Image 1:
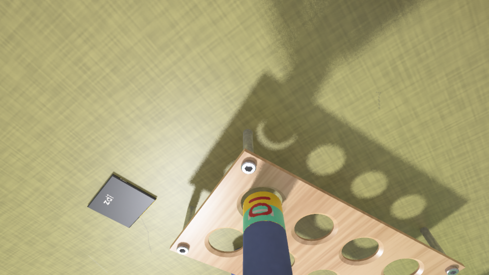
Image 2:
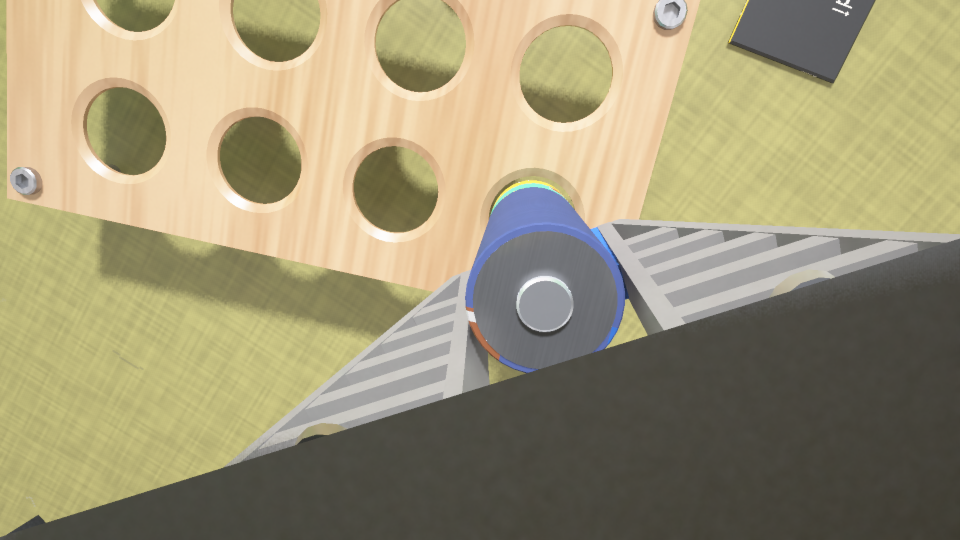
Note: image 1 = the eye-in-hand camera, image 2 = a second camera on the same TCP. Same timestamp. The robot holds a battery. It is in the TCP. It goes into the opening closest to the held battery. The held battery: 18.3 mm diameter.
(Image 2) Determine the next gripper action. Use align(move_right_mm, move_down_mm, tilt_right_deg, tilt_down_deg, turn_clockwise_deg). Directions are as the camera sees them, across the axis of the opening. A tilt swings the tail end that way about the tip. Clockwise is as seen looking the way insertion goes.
align(0.3, 0.1, 0, 0, 0)
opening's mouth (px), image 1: (261, 204)
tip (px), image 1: (262, 205)
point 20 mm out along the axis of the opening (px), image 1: (264, 239)
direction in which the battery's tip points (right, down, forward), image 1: [0.00, -0.52, 0.86]
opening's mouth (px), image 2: (532, 220)
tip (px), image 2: (530, 220)
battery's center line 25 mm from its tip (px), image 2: (534, 240)
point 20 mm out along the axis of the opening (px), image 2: (534, 235)
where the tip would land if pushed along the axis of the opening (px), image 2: (530, 220)
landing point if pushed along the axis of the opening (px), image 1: (262, 205)
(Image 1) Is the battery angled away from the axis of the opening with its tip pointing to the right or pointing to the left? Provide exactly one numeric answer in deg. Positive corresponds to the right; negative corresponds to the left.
0
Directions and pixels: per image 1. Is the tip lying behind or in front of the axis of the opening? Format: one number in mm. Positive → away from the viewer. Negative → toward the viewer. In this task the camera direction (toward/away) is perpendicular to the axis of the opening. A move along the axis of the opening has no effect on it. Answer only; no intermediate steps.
0.2
